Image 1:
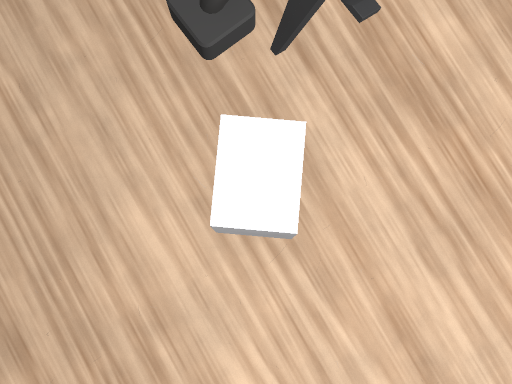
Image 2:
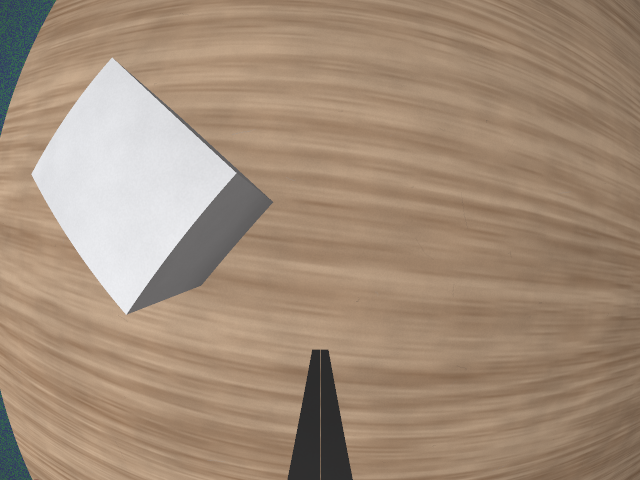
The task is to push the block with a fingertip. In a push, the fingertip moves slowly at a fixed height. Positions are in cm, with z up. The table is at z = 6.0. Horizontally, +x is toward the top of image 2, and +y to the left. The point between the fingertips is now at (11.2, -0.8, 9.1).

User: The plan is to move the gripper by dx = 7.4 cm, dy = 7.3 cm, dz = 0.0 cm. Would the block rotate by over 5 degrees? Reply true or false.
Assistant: false

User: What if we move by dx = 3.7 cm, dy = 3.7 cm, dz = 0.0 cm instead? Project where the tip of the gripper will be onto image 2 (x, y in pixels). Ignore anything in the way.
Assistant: (236, 276)
